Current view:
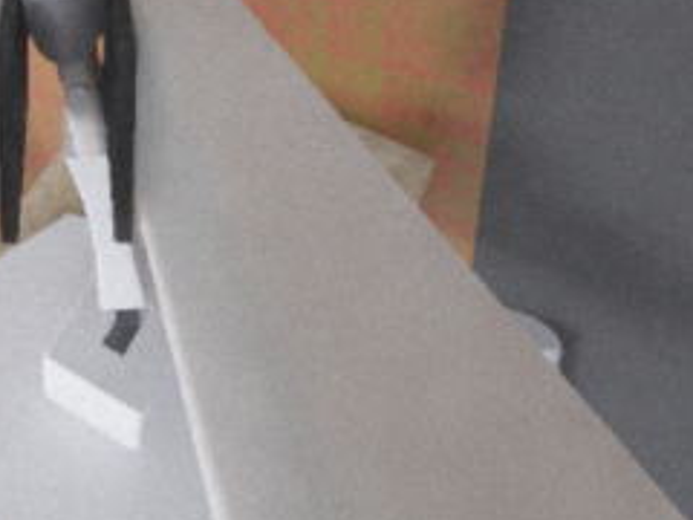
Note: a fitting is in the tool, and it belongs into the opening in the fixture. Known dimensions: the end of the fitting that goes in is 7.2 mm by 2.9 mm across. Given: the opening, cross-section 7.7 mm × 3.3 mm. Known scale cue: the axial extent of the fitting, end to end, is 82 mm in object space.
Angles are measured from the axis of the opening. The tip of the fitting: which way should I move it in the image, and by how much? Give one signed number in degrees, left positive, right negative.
8.6°
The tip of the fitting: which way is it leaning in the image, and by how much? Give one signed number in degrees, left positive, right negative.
-8.6°
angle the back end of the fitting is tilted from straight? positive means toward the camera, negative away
+2.0°
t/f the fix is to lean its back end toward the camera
false
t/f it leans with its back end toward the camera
true
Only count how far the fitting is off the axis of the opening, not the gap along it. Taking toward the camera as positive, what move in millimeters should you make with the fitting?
1.6 mm
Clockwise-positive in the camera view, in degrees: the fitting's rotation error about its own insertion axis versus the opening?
-31.4°
